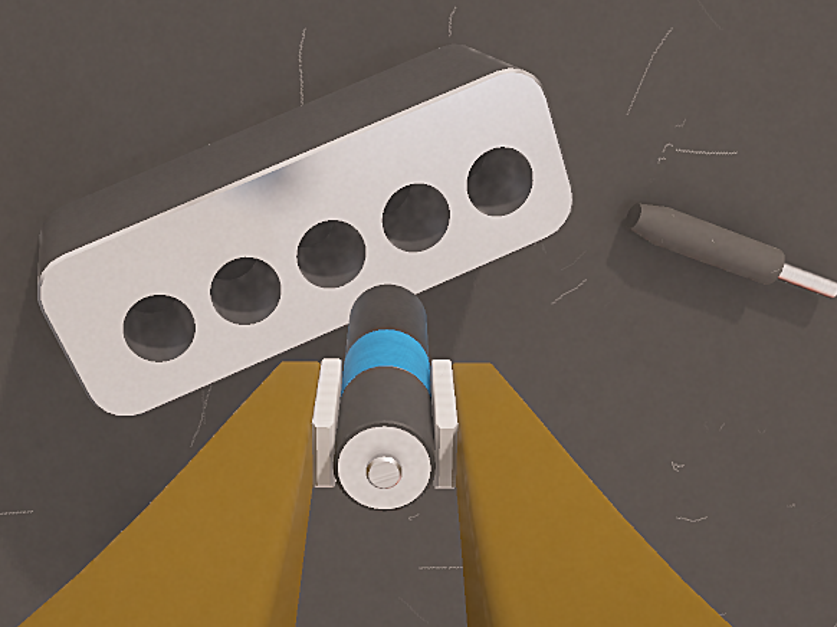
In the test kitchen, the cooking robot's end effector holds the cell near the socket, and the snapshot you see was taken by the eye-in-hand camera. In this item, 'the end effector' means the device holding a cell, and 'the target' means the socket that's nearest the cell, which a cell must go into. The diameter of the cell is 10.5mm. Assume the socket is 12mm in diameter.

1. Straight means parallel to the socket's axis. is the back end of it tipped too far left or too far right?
left
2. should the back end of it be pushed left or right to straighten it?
right
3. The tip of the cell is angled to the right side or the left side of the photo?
It is angled to the right side.
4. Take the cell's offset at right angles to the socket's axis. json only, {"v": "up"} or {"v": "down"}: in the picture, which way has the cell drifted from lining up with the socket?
{"v": "up"}
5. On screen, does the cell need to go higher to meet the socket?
No
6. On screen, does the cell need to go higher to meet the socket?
No
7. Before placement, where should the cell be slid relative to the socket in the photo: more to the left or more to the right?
It should be slid more to the right.
